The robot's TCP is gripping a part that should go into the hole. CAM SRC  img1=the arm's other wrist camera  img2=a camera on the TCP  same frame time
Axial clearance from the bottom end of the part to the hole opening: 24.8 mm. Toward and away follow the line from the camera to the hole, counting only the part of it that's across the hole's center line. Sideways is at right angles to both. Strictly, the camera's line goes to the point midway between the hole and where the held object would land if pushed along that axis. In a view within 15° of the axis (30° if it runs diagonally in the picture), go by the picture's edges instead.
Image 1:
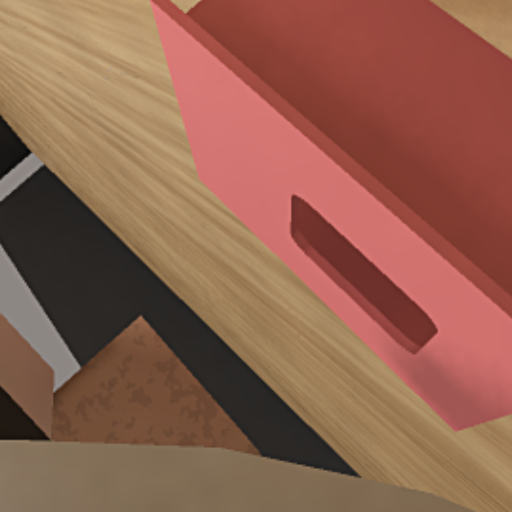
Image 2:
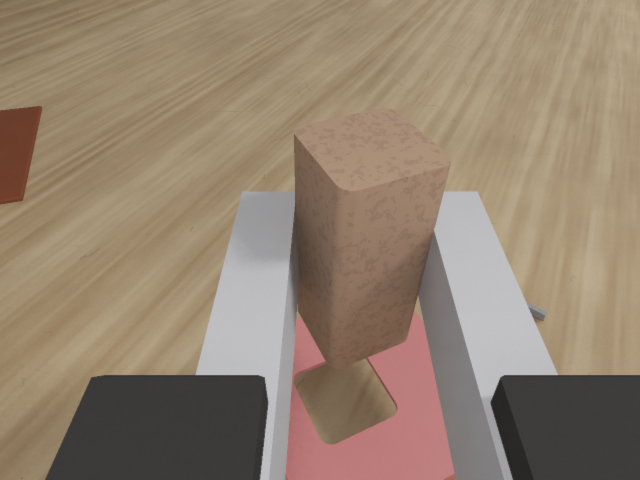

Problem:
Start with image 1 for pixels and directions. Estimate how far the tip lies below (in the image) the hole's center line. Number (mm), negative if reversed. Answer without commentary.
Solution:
-2.6
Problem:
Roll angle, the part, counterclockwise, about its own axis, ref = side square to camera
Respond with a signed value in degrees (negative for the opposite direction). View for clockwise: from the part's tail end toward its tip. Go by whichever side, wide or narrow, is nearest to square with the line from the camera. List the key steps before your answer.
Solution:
Across its tip, its midline runs from (150, 327) to (259, 453)
Square to the camera, that would run from (149, 325) to (259, 452)
So it's rolled about 8° counterclockwise
Final answer: +8
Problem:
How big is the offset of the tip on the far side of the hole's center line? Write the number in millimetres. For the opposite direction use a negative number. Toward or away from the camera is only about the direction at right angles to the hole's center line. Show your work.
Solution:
Image 1: tip at (202, 387), hole at (355, 277)
Image 2: tip at (351, 321), hole at (344, 393)
Let g be the gap along the axis, d the offset away from image 1's camera, and s the offset downward in image 1
s ≈ -2.6 mm
In image 1 it looks 25.5 mm out along the axis: 0.97 g + 0.22 d = 25.5
In image 2 it looks 17.7 mm out along the axis: 0.49 g + 0.78 d - 0.38 s = 17.7
Solving: g = 25.0 mm, d = 5.7 mm
Final answer: +5.7
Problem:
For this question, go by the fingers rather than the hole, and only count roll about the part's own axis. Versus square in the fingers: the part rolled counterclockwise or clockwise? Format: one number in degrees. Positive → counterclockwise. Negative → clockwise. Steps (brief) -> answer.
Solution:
Across its tip, its midline runs from (150, 327) to (259, 453)
Square in the fingers, that would run from (150, 326) to (254, 447)
So it's rolled about 26° counterclockwise
Final answer: +26
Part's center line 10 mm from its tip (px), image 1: (148, 436)
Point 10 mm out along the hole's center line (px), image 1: (299, 327)
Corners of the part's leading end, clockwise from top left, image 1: (137, 311), (257, 449), (261, 456), (160, 339)
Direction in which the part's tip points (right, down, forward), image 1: [0.76, -0.65, 0.07]
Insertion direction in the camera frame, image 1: [0.76, -0.65, 0.07]
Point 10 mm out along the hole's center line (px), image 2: (346, 374)
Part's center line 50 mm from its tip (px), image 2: (369, 153)
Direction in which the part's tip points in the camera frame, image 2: [-0.03, 0.73, 0.69]
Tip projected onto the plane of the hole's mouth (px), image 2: (345, 373)
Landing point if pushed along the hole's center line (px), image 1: (334, 269)
